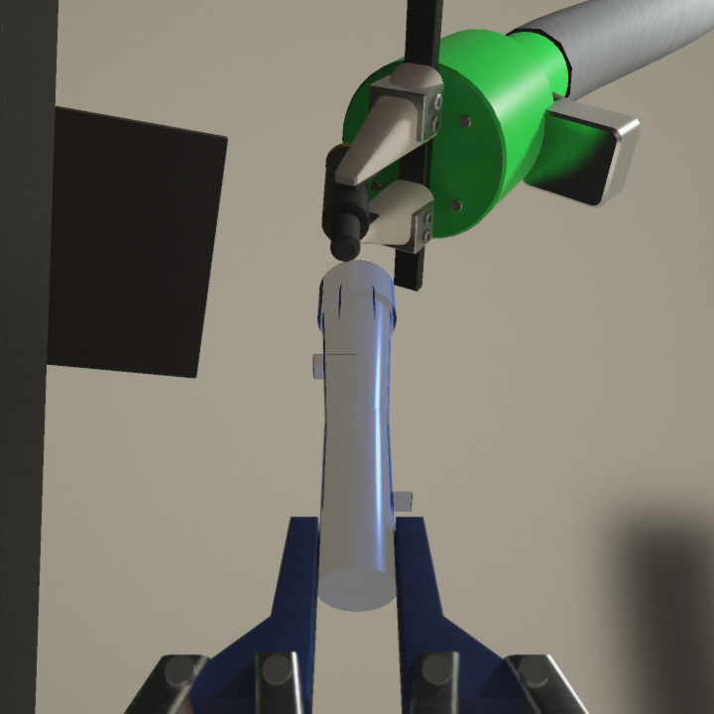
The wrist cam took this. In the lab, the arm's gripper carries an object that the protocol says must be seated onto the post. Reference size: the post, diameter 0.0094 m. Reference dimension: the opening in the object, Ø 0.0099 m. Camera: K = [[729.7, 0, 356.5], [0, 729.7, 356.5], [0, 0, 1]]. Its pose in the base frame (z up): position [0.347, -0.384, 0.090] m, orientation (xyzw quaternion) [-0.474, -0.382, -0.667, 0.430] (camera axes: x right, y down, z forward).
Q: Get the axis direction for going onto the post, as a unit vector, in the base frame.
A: [-0.30, 0.94, 0.14]
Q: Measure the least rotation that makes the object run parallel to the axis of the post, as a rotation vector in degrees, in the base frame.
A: [1, 1, -5]
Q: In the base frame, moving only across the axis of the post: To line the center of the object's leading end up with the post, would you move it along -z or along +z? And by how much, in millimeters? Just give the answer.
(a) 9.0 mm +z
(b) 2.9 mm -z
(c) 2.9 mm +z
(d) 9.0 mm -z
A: b
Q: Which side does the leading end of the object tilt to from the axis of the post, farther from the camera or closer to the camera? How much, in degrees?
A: Closer, 5.0 degrees
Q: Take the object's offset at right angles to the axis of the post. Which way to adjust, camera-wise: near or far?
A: Far.
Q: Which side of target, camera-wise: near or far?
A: Near.
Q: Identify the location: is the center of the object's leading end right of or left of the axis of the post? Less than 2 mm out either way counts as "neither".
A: Right
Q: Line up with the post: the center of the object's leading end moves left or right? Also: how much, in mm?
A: Left, 3.5 mm
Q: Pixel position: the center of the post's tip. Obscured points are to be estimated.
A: (345, 250)
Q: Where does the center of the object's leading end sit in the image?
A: (357, 291)
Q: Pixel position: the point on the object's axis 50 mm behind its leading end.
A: (357, 421)
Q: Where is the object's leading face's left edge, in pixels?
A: (319, 291)
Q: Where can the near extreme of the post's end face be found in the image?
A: (345, 241)
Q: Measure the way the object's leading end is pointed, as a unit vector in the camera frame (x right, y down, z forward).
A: [0.00, -0.65, 0.76]
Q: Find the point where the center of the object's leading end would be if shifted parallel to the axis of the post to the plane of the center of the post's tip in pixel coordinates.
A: (356, 244)
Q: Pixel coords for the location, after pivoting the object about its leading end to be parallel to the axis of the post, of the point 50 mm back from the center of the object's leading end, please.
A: (358, 406)
